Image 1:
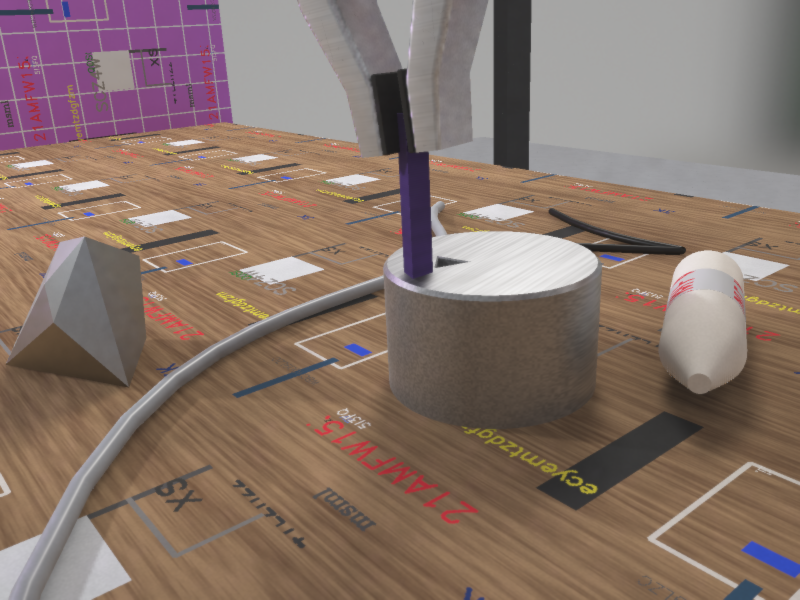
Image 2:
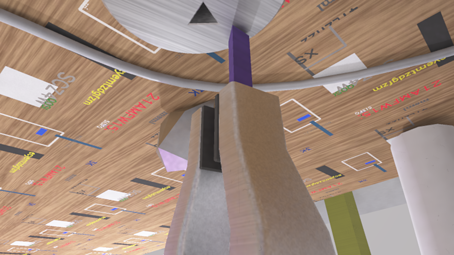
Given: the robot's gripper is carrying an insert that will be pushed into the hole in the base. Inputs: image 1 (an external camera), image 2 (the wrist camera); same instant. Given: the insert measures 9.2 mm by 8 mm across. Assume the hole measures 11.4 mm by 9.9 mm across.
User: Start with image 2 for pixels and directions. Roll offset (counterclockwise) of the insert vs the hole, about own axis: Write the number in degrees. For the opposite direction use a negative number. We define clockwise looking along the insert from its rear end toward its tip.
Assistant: 23
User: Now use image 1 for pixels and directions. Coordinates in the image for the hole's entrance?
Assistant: (447, 261)
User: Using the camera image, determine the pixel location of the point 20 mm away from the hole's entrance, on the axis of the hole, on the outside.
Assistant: (446, 200)
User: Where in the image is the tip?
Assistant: (416, 274)
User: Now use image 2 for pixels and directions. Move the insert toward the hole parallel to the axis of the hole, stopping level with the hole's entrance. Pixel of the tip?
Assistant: (236, 33)
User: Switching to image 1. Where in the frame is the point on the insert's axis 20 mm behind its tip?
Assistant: (413, 209)
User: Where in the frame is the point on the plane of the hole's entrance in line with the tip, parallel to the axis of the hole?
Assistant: (416, 275)
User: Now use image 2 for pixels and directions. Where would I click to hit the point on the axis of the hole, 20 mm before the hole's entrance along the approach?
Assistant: (206, 55)
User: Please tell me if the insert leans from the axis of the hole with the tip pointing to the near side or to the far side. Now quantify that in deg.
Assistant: 0°
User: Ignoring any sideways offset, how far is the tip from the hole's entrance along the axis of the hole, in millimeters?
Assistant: 0 mm
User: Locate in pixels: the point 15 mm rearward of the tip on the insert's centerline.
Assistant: (237, 61)
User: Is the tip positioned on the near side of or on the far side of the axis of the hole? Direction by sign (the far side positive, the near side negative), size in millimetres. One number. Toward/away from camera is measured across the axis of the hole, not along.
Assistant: 10
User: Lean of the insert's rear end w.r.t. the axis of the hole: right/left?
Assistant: left
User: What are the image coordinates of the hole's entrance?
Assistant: (203, 17)
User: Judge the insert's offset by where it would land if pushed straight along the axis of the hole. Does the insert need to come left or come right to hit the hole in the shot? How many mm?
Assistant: Left, 12 mm
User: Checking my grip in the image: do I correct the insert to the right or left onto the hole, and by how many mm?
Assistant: Left, 12 mm
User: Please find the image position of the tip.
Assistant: (236, 34)
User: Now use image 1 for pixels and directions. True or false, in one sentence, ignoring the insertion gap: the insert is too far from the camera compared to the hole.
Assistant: False, it is not too far from the camera.
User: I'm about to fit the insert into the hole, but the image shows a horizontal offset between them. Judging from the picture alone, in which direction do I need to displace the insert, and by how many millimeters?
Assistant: Right, 10 mm.
